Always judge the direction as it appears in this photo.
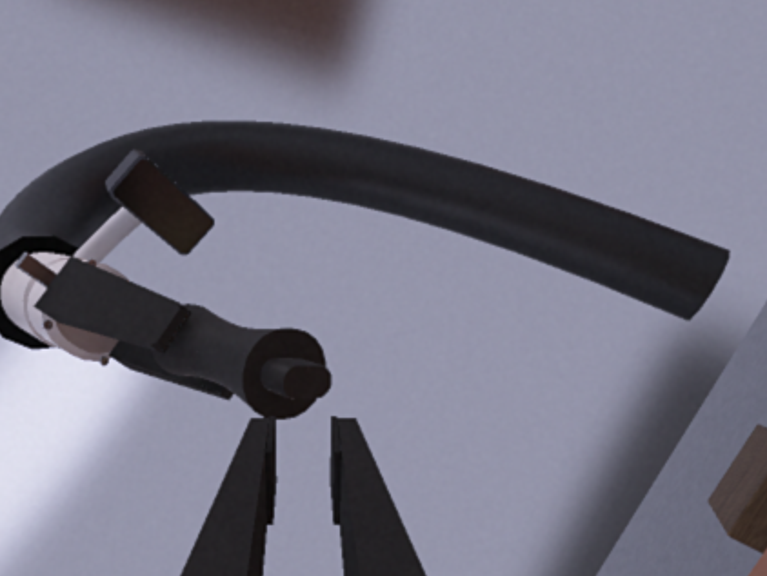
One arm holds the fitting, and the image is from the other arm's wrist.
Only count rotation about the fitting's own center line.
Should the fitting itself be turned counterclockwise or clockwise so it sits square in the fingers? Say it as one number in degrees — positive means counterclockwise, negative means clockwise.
-30
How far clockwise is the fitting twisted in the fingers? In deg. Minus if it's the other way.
-30
